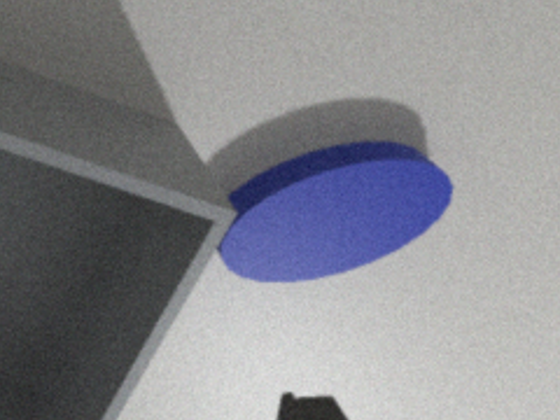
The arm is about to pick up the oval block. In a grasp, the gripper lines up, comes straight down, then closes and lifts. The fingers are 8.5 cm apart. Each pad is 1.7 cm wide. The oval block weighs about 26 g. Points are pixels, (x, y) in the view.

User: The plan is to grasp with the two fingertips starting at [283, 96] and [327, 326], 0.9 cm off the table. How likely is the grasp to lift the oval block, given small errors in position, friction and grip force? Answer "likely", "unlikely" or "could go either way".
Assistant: likely
